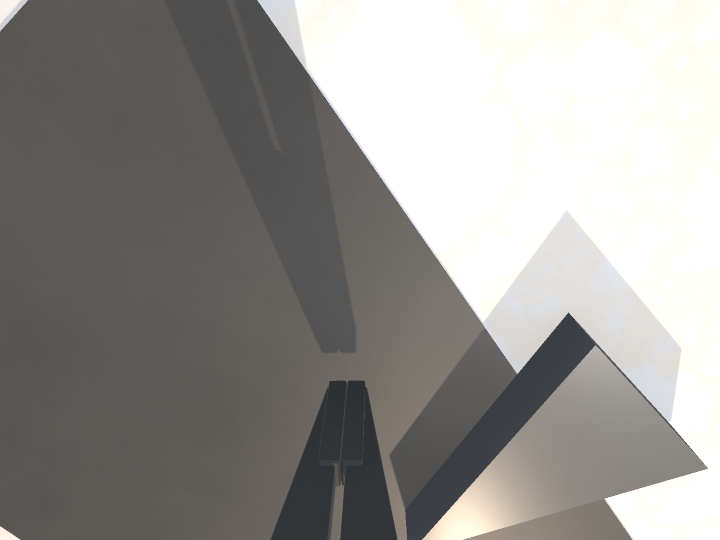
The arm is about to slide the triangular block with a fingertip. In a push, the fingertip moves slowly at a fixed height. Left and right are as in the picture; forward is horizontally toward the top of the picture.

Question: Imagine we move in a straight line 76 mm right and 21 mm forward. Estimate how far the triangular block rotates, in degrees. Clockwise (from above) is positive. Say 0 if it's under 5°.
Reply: 20

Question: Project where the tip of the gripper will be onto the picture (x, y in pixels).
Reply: (617, 336)

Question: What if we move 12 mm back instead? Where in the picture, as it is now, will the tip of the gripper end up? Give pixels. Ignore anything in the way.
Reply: (348, 421)

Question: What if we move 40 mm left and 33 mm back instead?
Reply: (230, 466)
